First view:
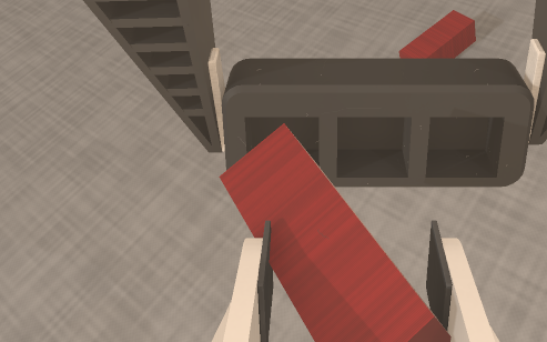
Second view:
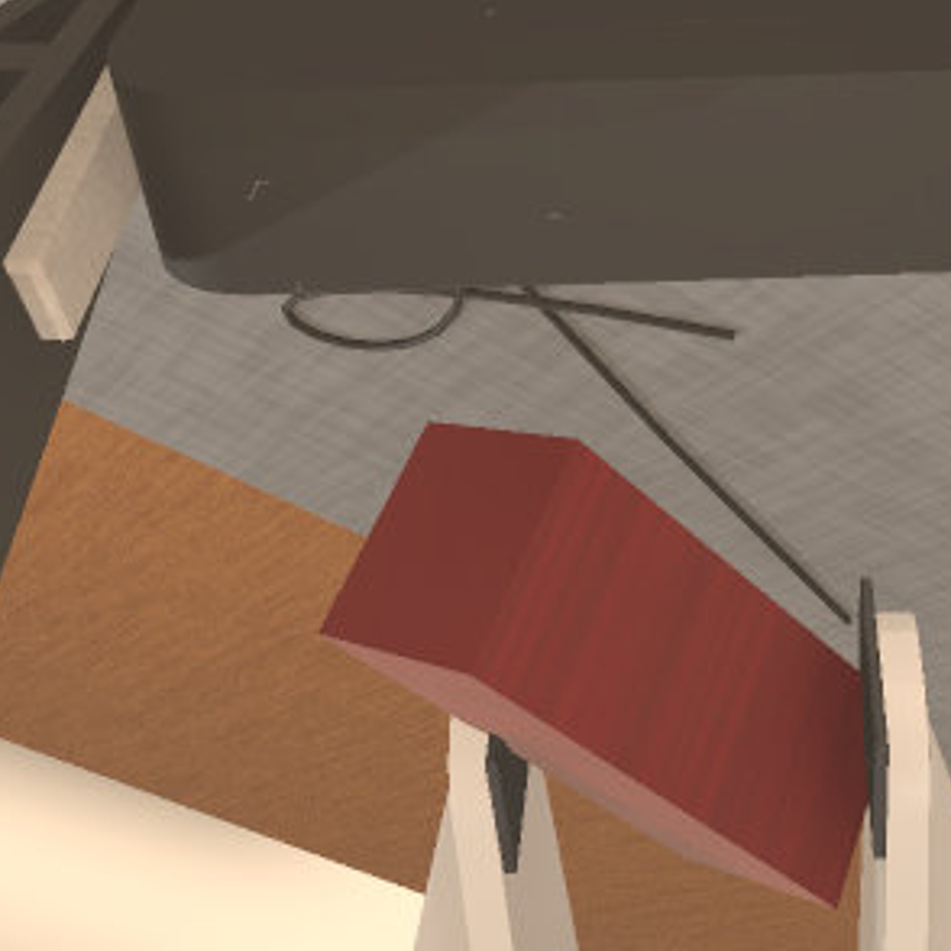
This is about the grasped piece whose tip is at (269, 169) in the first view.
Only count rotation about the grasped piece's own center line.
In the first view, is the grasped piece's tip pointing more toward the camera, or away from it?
away
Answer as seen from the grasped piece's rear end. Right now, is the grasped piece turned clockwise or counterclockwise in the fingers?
counterclockwise
